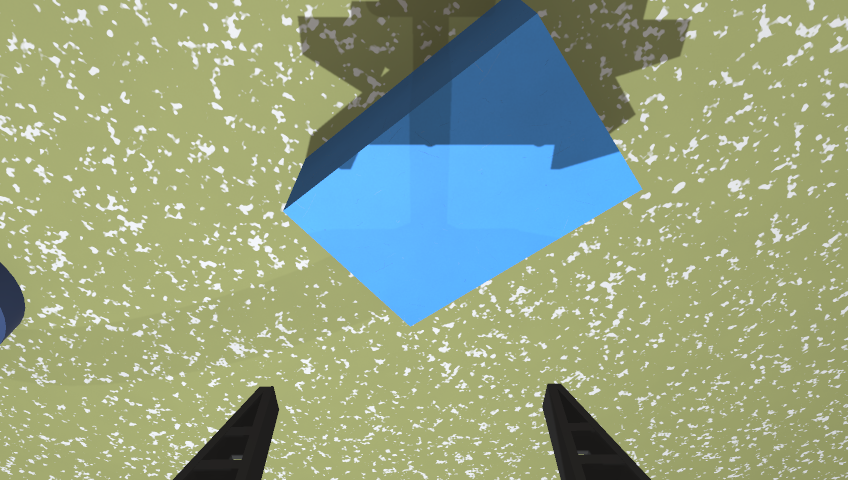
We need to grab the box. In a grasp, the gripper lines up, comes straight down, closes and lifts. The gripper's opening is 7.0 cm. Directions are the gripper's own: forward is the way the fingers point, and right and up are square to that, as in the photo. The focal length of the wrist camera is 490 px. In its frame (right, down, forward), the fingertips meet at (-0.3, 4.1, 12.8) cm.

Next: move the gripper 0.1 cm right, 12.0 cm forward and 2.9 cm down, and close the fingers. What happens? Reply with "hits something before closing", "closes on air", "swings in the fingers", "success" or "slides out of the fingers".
hits something before closing
